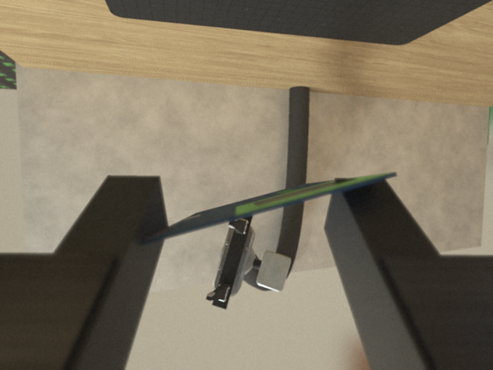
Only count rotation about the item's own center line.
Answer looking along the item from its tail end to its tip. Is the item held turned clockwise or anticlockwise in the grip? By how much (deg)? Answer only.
Anticlockwise, 16°

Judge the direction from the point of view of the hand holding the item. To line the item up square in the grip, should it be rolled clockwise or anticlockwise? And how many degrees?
Clockwise, 16°

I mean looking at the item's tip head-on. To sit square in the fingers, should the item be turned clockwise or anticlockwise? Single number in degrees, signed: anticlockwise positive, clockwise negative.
16
